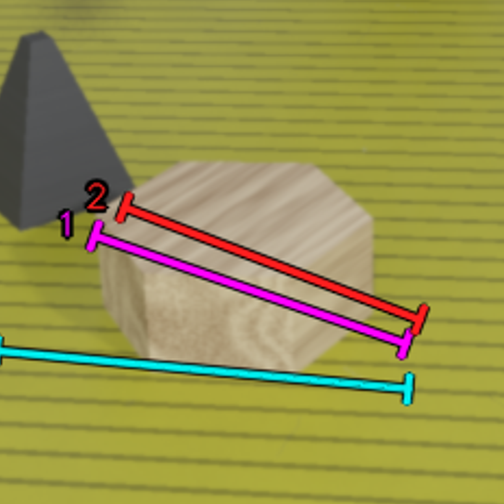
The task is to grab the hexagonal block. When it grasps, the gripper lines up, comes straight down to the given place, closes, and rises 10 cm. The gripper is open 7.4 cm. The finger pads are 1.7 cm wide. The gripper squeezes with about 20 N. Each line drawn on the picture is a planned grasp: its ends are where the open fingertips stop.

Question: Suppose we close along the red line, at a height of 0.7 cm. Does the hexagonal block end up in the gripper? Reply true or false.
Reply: true
